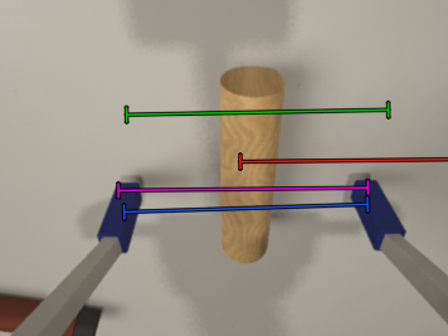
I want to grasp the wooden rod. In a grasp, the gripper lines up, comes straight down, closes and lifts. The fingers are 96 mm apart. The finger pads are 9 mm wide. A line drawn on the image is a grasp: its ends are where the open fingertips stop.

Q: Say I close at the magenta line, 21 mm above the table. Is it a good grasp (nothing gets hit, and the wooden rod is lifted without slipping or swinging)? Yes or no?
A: No
